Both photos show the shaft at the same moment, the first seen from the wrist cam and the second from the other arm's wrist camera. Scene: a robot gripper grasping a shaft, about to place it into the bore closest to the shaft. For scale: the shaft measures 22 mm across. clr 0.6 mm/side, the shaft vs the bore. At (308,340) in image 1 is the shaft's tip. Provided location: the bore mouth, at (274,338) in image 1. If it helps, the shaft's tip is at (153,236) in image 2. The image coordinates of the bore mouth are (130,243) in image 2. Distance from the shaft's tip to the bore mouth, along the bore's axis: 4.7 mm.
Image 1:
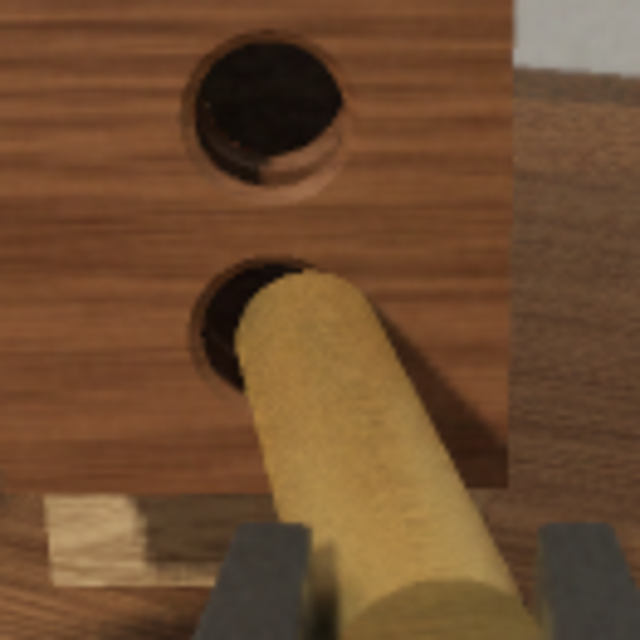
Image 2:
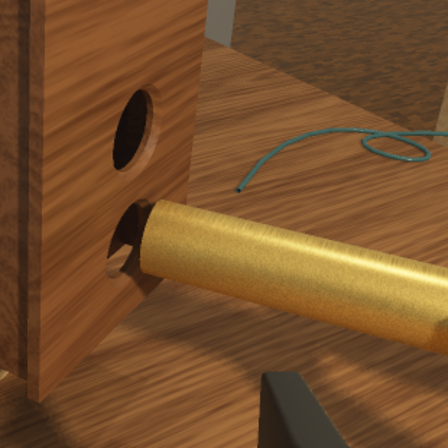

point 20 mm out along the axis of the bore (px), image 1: (270,386)
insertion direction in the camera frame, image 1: [-0.06, -0.24, 0.97]
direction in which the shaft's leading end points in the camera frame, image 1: [-0.19, -0.23, 0.95]
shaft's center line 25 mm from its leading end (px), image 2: (236,257)
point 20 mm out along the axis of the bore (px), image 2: (192,265)
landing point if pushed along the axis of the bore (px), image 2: (139,231)
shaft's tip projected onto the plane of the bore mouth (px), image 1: (308,329)

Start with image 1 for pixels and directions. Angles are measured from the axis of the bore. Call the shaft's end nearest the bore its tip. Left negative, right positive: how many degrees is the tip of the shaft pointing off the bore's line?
-7°

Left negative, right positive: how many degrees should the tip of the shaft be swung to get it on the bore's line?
7°

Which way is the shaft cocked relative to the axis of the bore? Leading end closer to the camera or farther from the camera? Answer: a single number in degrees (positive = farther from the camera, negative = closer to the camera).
+1

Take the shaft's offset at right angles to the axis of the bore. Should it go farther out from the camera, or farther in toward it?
Farther out from the camera, 1.7 mm.
